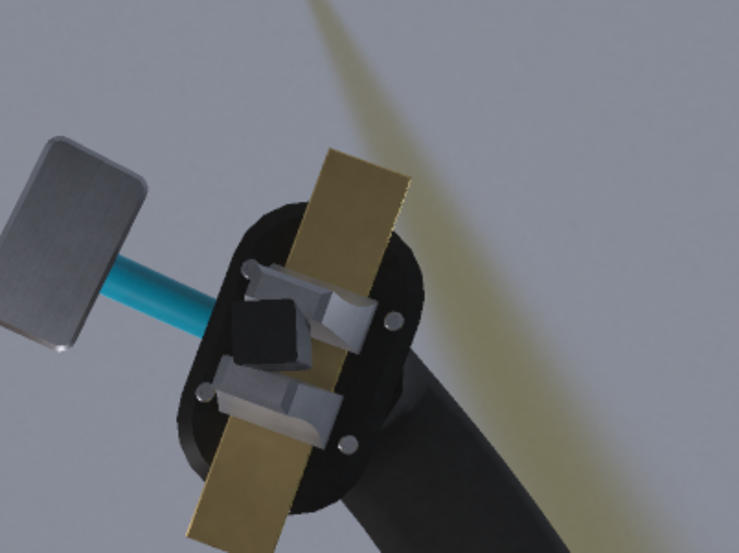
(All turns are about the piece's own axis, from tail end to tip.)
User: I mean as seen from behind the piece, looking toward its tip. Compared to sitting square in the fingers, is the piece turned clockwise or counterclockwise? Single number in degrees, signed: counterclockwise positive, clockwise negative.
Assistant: -23
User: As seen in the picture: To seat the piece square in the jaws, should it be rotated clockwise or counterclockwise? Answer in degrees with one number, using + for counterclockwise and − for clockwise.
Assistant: -23
